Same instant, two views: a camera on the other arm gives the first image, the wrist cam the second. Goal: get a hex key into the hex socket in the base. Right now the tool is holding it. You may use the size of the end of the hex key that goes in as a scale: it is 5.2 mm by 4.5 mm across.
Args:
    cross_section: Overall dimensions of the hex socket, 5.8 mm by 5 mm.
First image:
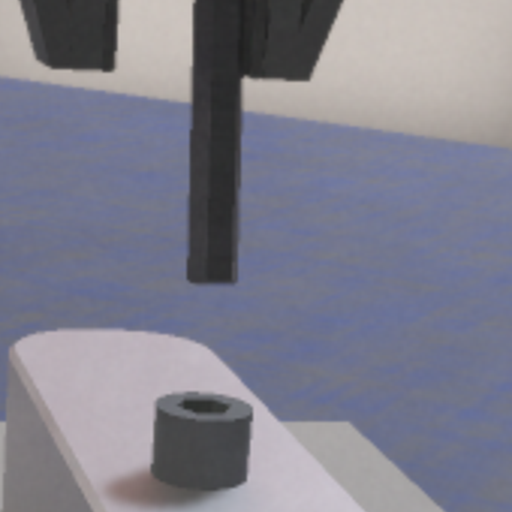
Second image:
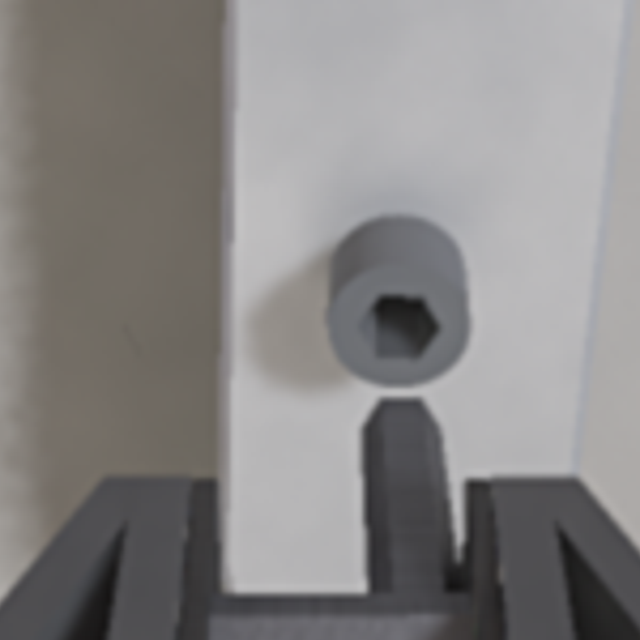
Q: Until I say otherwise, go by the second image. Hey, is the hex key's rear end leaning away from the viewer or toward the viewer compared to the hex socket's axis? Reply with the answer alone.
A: Toward
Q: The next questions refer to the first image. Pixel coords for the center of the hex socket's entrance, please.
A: (204, 406)
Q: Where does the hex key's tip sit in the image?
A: (212, 284)
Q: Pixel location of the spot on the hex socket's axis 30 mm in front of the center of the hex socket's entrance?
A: (228, 102)
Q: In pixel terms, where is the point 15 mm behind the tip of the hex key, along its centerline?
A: (216, 127)
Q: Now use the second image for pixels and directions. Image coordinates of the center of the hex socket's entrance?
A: (399, 327)
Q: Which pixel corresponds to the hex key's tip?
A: (400, 427)
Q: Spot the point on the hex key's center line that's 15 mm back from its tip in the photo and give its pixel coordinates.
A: (409, 523)
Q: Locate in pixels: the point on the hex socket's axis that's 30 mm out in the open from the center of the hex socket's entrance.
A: (411, 592)
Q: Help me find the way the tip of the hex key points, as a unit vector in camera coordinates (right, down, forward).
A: [-0.01, -0.36, 0.93]
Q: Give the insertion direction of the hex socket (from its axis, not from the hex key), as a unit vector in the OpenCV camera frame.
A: [0.00, -0.54, 0.84]
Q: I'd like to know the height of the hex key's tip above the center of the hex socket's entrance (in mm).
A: 12
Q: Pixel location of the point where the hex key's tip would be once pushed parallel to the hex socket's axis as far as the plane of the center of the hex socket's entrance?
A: (396, 328)
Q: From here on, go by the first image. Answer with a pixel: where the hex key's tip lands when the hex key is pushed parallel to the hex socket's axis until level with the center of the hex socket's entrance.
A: (202, 406)
